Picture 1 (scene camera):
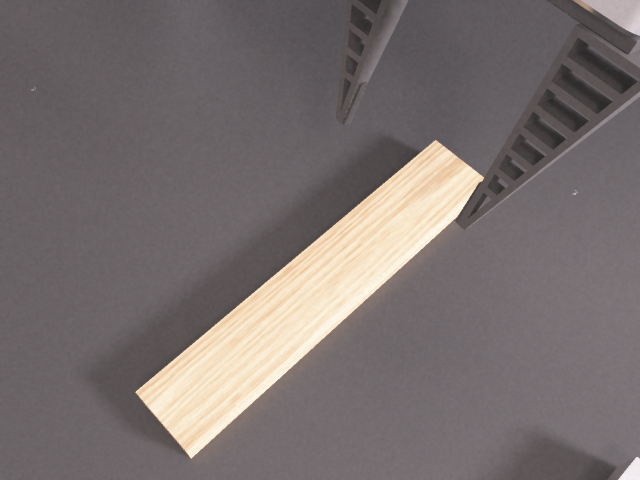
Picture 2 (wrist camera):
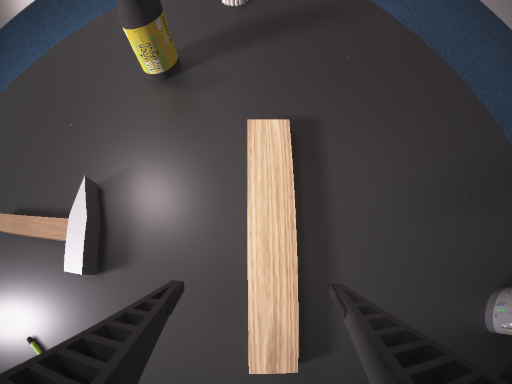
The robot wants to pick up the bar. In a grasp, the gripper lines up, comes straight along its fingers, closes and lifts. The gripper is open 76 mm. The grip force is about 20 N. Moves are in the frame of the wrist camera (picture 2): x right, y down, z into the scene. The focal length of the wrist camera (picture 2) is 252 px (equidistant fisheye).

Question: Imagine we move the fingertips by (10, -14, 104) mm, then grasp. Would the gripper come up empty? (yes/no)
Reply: no

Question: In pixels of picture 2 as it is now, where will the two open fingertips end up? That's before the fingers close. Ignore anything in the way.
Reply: (226, 230) and (309, 231)

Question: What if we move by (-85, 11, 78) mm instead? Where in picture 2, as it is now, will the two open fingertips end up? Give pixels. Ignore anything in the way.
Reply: (120, 258) and (199, 266)

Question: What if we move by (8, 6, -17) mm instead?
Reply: (193, 310) and (354, 309)

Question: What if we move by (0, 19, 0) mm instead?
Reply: (187, 316) and (326, 318)

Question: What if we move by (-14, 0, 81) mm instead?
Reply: (194, 250) and (285, 253)

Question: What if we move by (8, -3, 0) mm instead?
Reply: (197, 281) and (343, 282)

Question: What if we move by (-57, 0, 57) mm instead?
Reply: (136, 254) and (230, 261)

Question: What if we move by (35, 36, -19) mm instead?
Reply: (250, 366) and (391, 352)
